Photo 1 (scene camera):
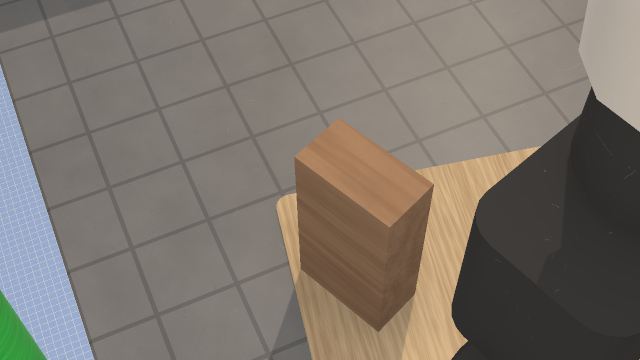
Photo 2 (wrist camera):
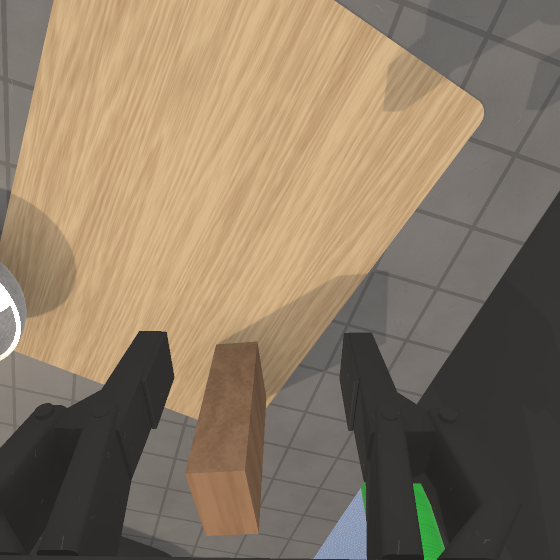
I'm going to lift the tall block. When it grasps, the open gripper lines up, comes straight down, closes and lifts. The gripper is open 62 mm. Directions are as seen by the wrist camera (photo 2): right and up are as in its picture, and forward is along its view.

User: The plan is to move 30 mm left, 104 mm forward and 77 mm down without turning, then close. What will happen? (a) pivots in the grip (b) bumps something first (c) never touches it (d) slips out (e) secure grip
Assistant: e
